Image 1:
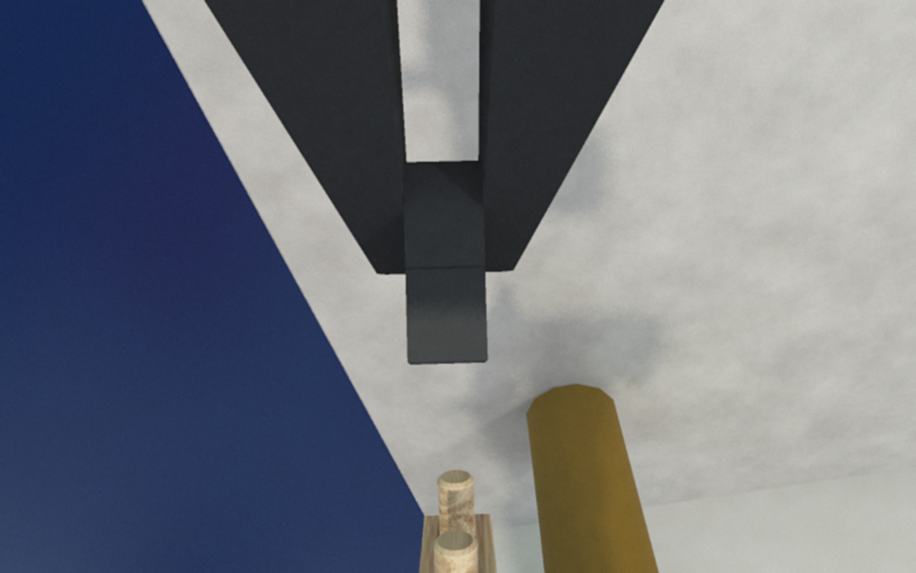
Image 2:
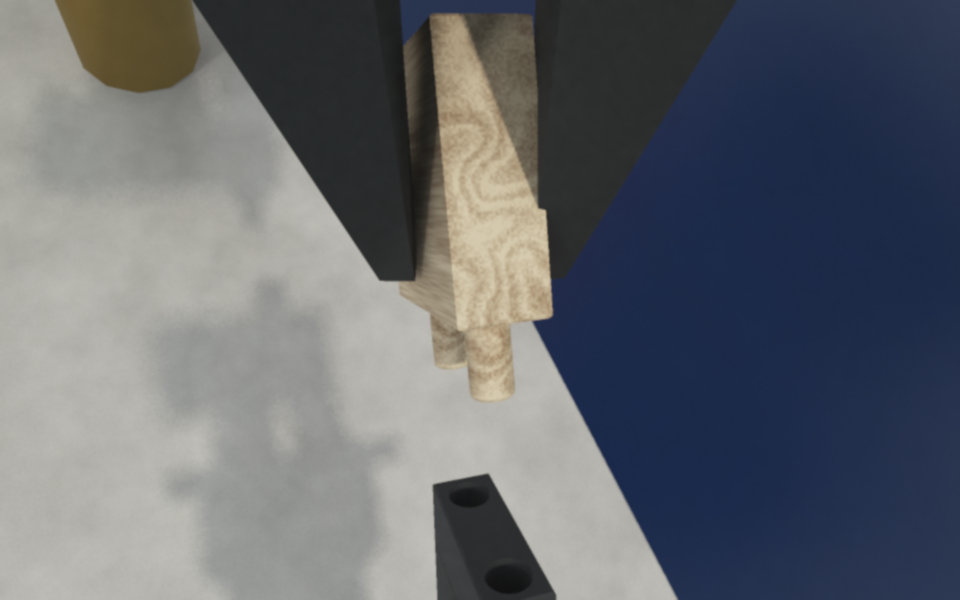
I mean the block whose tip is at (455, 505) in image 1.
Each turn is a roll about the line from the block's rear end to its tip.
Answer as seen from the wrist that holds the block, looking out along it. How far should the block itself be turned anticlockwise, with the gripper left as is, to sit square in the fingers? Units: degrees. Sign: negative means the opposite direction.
-17
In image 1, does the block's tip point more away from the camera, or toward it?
toward
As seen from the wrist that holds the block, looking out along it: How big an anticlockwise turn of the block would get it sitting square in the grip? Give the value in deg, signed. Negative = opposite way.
-17
